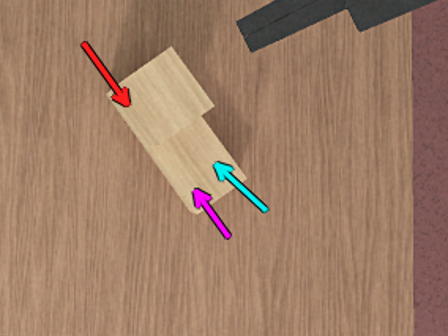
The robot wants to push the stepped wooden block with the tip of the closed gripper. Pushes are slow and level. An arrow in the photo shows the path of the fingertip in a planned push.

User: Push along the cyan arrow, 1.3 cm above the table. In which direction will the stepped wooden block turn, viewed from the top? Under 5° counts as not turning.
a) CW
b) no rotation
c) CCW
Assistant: b
